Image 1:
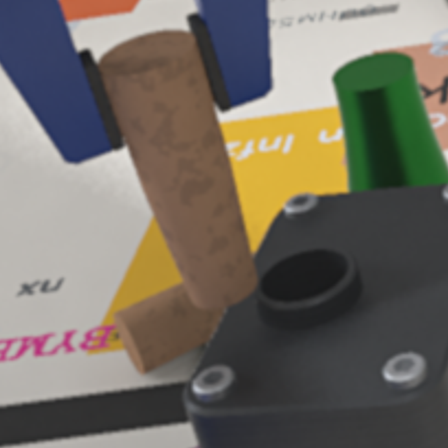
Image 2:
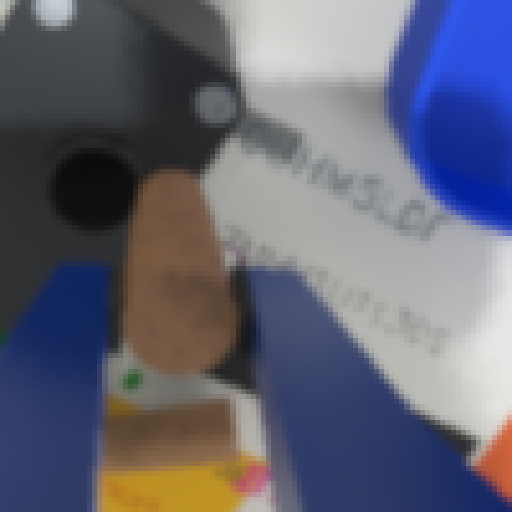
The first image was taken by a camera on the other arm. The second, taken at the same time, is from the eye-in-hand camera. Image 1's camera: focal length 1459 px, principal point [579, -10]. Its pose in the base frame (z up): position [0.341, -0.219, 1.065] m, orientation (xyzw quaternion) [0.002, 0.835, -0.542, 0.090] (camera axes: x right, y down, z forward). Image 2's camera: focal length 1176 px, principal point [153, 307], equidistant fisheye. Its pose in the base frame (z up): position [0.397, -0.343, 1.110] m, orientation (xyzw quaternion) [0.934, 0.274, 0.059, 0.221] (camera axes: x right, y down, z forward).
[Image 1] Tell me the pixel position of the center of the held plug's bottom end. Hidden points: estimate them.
[224, 288]
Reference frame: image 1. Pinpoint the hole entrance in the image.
[304, 275]
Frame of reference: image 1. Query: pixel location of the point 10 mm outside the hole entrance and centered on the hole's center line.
[289, 221]
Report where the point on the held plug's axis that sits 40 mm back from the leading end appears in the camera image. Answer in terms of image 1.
[149, 60]
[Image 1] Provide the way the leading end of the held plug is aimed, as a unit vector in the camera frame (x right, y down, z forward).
[0.17, 0.90, 0.41]
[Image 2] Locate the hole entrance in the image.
[93, 190]
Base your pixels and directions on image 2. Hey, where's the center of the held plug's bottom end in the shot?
[171, 201]
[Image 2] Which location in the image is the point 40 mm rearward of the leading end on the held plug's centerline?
[179, 320]
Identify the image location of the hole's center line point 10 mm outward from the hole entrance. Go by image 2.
[90, 215]
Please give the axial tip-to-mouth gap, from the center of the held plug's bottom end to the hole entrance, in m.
0.0026 m
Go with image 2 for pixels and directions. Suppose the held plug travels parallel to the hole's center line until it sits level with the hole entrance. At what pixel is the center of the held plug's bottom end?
[171, 195]
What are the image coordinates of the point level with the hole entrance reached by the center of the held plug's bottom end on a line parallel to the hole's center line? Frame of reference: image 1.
[228, 302]
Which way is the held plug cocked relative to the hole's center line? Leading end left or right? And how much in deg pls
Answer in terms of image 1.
right, 1 deg
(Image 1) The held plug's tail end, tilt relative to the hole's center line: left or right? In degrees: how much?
left, 1 deg
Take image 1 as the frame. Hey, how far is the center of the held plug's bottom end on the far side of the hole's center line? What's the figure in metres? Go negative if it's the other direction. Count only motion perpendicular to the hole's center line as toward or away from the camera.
-0.0008
